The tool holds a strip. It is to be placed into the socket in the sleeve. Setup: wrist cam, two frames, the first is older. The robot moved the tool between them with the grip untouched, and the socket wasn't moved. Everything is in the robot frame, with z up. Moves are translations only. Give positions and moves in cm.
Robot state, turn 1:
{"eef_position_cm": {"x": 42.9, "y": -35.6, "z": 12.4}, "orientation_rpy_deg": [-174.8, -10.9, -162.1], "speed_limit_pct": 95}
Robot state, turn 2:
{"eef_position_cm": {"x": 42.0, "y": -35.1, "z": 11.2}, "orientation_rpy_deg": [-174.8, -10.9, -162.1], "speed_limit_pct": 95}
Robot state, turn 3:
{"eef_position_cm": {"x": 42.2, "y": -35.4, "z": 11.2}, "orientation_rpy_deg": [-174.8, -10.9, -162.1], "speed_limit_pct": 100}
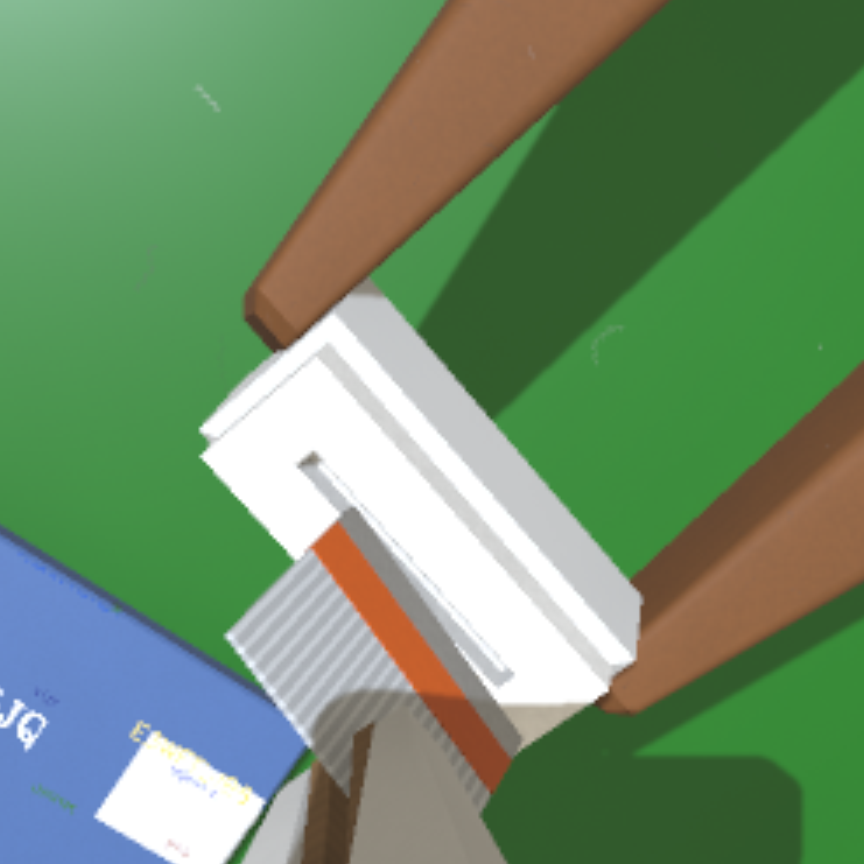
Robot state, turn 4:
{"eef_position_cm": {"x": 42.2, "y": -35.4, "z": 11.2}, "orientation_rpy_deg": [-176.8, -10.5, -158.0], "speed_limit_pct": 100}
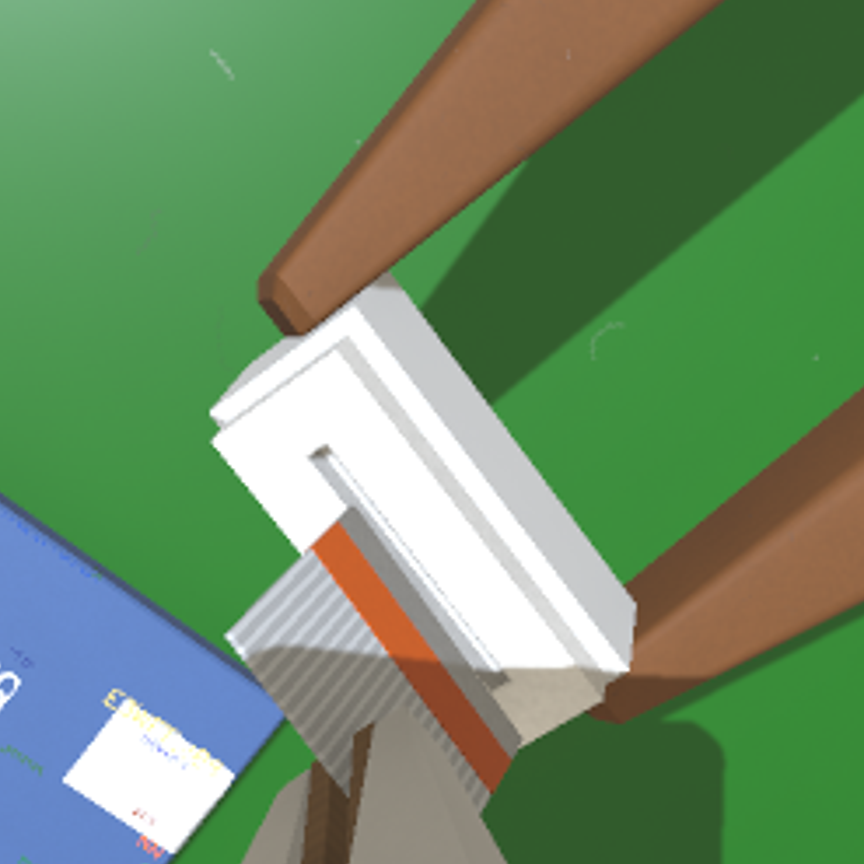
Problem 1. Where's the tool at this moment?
{"x": 42.2, "y": -35.4, "z": 11.2}
